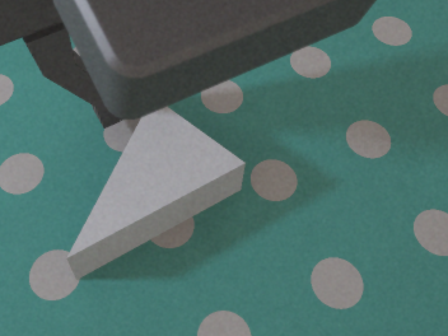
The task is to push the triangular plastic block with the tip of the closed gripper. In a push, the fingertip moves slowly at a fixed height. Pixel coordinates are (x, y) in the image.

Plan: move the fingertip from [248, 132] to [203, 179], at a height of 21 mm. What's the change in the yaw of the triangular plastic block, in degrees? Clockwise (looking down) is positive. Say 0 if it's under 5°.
28
